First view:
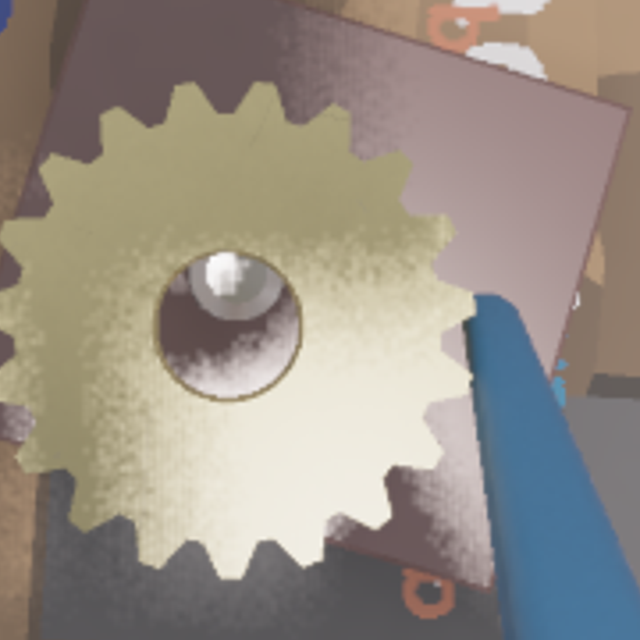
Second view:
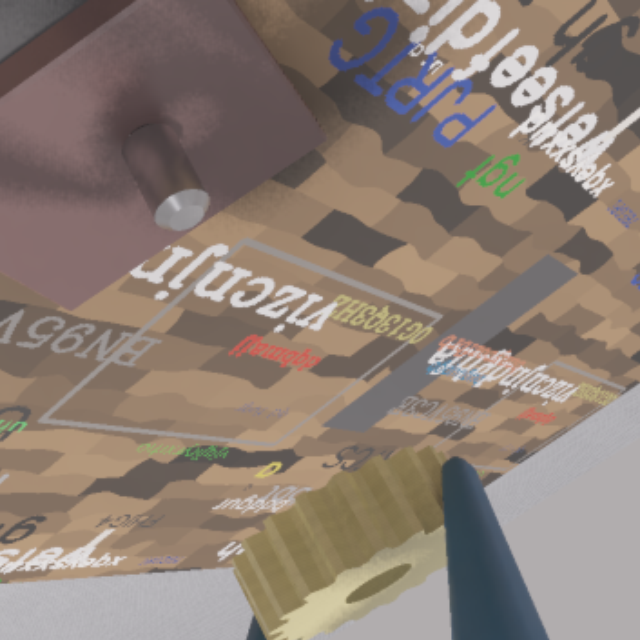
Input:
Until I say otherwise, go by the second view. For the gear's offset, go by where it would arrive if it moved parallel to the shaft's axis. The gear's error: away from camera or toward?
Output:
Toward the camera.

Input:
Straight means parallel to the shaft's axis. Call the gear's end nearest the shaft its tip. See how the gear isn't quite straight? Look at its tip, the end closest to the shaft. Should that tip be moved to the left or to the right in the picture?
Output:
Right

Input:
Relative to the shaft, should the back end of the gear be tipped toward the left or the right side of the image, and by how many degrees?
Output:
Toward the left side, 2 degrees
